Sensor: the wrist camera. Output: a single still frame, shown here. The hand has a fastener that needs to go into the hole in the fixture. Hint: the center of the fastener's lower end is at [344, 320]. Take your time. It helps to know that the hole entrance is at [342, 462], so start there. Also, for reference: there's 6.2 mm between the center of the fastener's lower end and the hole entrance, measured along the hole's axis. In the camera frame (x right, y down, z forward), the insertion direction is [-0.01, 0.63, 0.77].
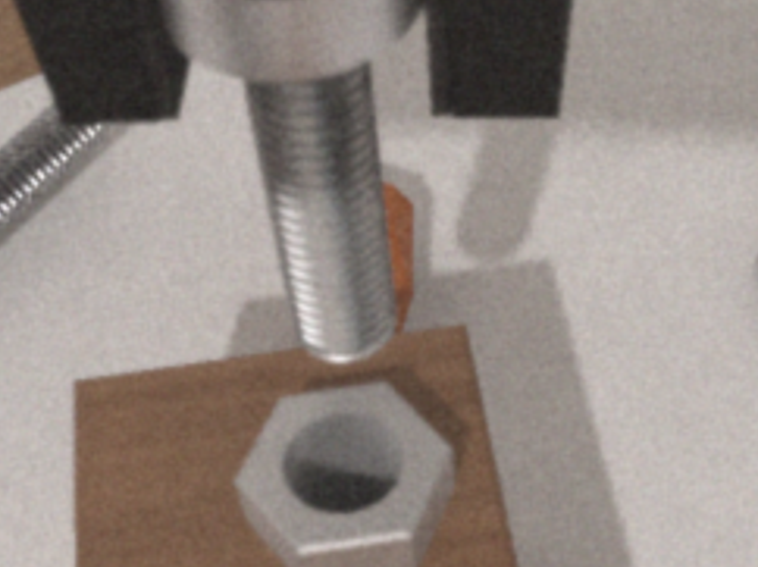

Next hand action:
Swing the fastener's top 4° to the far side, pivoting on its tip. Move the fastener 2.6 mm left and 14.4 mm to the near side. Then push it straight in.
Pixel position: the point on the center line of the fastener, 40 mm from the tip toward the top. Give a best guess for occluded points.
[304, 58]
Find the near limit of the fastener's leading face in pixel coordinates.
[351, 363]
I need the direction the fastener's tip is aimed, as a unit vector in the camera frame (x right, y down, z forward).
[-0.01, 0.58, 0.82]
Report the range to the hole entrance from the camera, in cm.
15.6 cm
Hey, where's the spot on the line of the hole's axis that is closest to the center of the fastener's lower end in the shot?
[337, 428]
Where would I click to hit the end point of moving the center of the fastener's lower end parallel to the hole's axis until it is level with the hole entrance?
[349, 355]
